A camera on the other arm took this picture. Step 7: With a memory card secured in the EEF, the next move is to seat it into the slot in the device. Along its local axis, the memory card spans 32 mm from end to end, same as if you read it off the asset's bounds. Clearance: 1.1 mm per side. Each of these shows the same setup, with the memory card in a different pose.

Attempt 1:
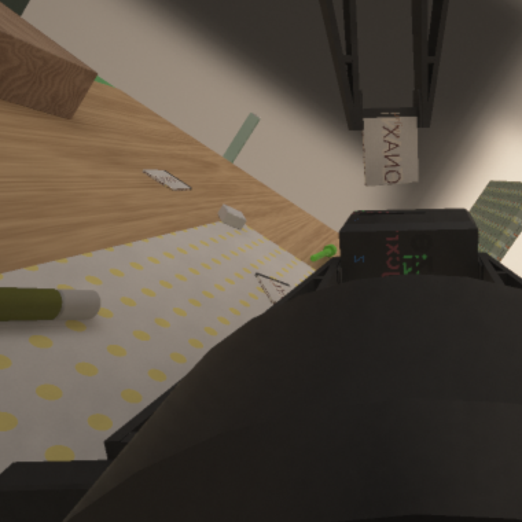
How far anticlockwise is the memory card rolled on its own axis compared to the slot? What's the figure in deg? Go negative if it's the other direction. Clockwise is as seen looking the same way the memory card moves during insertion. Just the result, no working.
+23
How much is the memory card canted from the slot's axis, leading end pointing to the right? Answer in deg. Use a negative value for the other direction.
0
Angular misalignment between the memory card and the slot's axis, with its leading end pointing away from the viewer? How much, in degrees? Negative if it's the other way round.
0
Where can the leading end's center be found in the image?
(392, 184)
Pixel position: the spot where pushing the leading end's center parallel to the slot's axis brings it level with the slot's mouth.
(392, 205)

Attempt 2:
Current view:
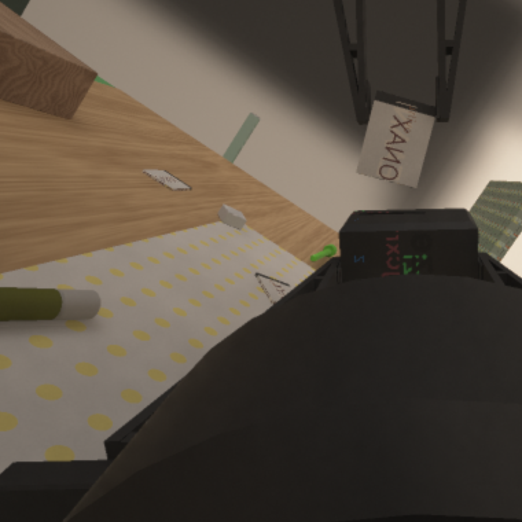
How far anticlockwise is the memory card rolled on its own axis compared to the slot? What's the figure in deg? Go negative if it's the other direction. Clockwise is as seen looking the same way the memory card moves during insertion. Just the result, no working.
+6
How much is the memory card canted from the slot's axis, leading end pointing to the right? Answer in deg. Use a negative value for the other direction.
-17
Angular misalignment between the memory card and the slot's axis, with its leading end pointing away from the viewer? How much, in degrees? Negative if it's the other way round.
-9
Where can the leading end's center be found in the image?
(386, 180)
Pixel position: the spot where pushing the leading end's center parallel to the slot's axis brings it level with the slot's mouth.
(387, 215)

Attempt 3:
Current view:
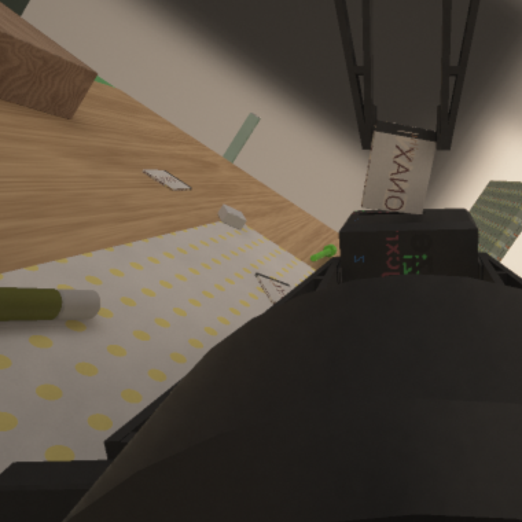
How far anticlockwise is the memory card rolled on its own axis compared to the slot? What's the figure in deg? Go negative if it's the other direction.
+21
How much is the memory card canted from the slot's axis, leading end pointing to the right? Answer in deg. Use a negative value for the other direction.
-13
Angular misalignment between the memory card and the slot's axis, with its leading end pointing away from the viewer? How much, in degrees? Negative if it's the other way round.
+1
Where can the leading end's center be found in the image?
(391, 210)
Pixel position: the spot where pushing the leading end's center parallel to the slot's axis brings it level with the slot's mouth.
(392, 218)

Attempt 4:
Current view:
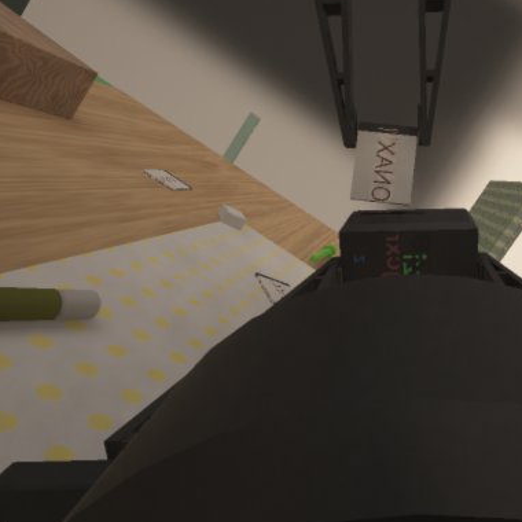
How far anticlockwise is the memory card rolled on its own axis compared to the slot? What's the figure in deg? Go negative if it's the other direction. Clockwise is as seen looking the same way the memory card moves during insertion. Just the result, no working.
0
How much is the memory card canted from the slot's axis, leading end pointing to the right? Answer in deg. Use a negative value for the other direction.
-9
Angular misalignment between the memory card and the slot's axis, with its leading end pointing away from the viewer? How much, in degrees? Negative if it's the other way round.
-20
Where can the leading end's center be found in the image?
(380, 202)
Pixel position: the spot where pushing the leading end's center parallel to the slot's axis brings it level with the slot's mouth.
(380, 213)

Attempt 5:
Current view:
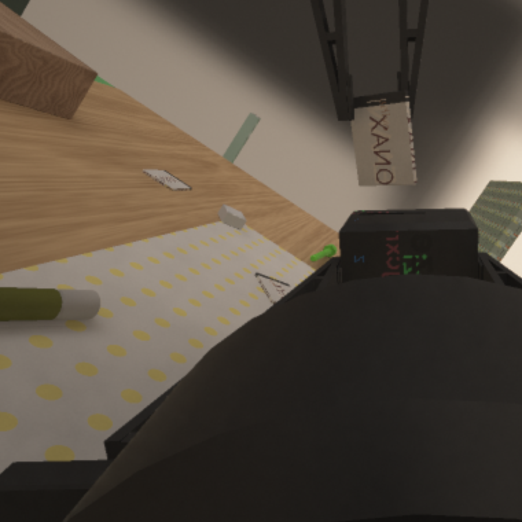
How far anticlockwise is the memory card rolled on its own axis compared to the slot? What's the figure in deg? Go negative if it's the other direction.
-29
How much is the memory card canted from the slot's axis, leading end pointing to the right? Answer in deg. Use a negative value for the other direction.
+4
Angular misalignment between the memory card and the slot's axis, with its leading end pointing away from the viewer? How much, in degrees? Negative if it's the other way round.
0
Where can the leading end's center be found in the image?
(387, 185)
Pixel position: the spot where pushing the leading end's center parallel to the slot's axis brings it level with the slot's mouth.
(388, 221)

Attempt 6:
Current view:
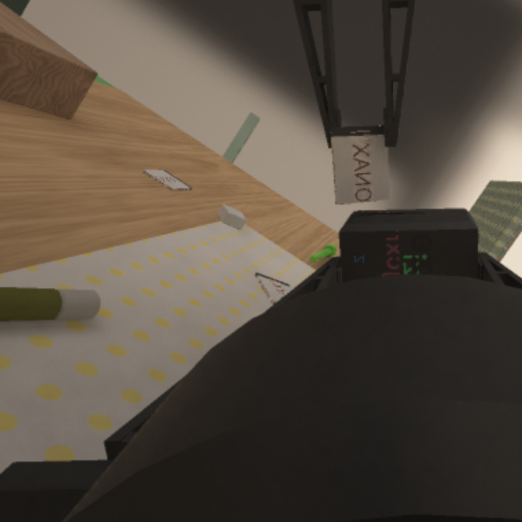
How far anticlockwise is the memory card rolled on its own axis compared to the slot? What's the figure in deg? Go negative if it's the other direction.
+25
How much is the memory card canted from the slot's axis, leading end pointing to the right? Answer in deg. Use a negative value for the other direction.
0
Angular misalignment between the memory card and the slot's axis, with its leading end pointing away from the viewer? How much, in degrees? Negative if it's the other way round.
0
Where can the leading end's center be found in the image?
(363, 202)
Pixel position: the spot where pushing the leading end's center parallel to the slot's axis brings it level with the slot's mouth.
(363, 206)

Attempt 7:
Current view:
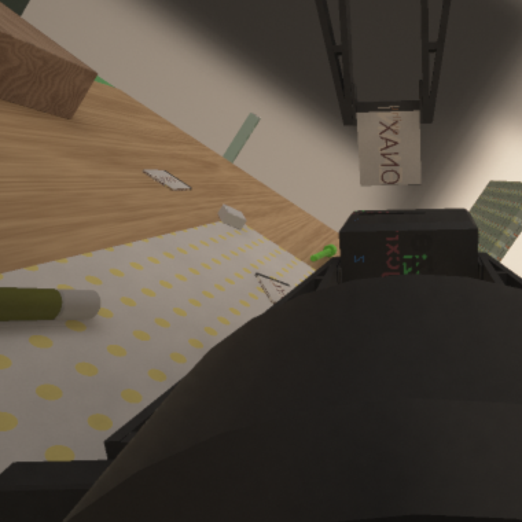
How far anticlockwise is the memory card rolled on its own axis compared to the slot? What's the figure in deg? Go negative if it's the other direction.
0
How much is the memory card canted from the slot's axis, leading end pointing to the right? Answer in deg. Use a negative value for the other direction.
0
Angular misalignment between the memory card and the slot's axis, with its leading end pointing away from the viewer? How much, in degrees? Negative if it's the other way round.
0
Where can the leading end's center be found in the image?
(390, 184)
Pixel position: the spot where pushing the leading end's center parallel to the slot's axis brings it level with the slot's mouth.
(391, 213)

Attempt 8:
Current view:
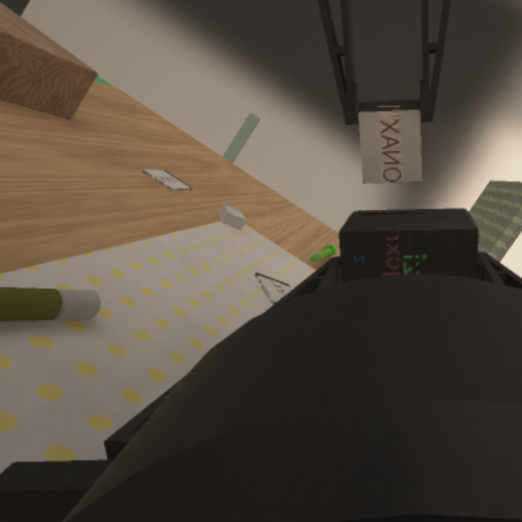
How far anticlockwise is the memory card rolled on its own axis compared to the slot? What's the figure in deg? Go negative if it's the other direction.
0
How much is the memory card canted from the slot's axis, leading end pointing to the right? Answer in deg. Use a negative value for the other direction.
+1
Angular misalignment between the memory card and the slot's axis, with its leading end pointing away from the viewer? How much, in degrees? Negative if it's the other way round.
+1
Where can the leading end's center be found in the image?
(392, 182)
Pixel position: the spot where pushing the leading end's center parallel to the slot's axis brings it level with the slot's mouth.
(393, 210)
